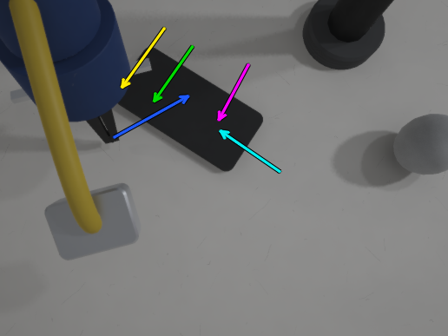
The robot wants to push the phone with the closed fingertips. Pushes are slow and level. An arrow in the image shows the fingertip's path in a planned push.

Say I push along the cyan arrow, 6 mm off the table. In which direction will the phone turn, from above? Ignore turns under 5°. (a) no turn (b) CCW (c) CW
a
